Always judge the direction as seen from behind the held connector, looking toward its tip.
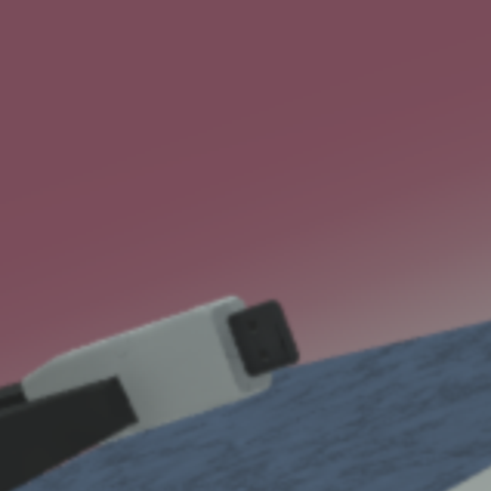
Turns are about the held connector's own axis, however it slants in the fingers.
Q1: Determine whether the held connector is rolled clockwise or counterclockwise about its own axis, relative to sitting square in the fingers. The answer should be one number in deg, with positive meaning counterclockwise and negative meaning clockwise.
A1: 4
